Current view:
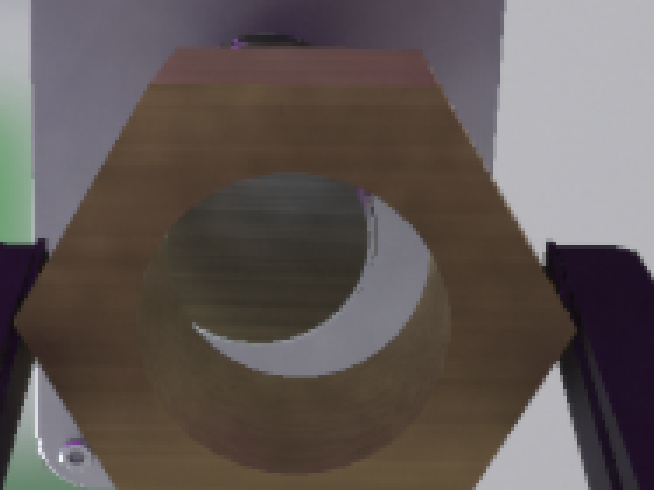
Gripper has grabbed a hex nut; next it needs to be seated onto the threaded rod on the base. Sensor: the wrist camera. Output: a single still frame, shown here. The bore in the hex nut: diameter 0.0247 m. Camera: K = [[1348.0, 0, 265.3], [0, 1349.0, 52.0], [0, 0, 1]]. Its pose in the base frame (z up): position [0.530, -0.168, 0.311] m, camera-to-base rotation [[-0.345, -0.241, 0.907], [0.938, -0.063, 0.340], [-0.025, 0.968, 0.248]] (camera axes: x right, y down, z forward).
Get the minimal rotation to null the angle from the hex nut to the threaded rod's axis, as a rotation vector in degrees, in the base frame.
[-2, 6, -1]
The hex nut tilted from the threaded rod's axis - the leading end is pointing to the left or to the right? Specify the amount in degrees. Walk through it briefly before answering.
Leading end at (297, 250)
20 mm back along its center line: (292, 324)
If it were straight, that would be at (295, 348)
The difference has a component of 4.6 px to the left
At about 12.64 px/mm, that's 4.6 / 12.64 = 0.4 mm
Its rear end leans asin(0.4 / 20) = 1° that way, so its leading end points to the right
So: right, 1 degree
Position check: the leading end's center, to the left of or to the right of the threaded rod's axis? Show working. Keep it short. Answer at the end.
Leading end at (297, 250), threaded rod at (255, 239)
Gap along the axis ≈ 3.6 mm
Pushed straight on, it lands at (297, 235)
Its miss has a component of 41.8 px to the right
Scale that way ≈ 10.38 px/mm
Offset = 41.8 / 10.38 = 4.0 mm
So: right
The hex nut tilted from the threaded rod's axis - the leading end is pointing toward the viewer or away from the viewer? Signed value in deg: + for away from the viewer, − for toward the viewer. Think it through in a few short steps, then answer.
Leading end at (297, 250)
20 mm back along its center line: (292, 324)
If it were straight, that would be at (295, 348)
The difference has a component of 23.9 px toward the viewer
At about 11.59 px/mm, that's 23.9 / 11.59 = 2.1 mm
Its rear end leans asin(2.1 / 20) = 6° that way, so its leading end points away from the viewer
So: 6
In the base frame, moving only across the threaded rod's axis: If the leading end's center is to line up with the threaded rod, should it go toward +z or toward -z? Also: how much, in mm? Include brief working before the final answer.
Move to the right ≈ -4.0 mm, along [-0.37, 0.93, 0.03]
Move away from the viewer ≈ 0.7 mm, along [0.01, -0.03, 1.00]
z: -4.0 × 0.03 + 0.7 × 1.0 = 0.6 mm
So: +z, 0.6 mm
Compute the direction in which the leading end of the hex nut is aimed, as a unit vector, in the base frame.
[0.92, 0.39, 0.10]
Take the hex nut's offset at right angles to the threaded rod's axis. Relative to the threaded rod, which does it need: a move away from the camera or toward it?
away
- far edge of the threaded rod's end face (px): (249, 342)
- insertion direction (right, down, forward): [0.03, -0.25, 0.97]
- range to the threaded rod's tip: 13.1 cm
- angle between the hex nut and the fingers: 21 degrees
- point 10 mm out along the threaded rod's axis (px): (251, 282)
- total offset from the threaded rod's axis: 4.1 mm
